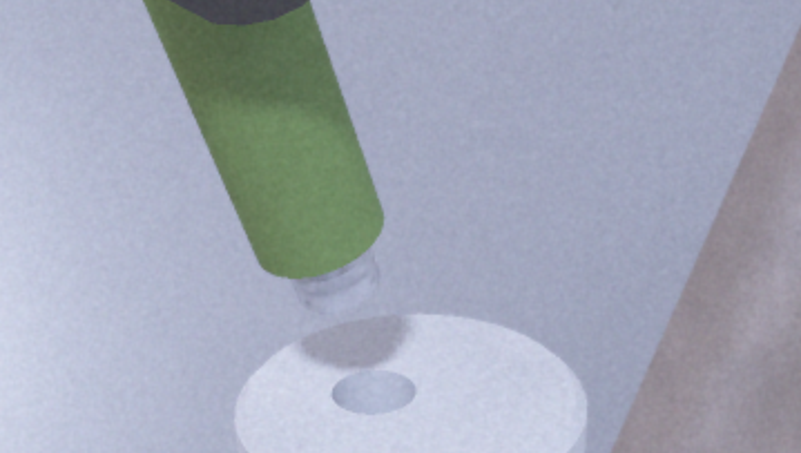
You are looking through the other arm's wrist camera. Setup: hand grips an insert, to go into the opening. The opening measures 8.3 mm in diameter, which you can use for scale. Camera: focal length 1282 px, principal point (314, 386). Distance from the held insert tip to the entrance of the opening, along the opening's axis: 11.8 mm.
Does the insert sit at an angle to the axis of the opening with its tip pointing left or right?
Right

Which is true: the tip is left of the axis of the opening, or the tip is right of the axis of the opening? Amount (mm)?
Left, 2.6 mm

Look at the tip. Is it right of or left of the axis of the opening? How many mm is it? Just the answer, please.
Left, 2.6 mm

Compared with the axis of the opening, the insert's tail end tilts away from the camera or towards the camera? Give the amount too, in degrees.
Towards, 11°

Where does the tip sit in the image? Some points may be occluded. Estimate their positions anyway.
(340, 286)

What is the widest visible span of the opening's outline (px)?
85 px

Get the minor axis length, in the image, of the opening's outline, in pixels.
44 px

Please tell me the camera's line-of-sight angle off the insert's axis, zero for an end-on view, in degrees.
54°

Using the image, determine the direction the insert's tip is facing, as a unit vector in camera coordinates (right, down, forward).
[0.31, 0.70, 0.64]

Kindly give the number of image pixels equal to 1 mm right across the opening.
10.3

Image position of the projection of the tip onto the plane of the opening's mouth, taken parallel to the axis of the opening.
(346, 395)

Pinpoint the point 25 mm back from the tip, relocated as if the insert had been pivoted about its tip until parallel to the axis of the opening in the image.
(323, 15)

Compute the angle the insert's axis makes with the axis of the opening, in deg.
18°
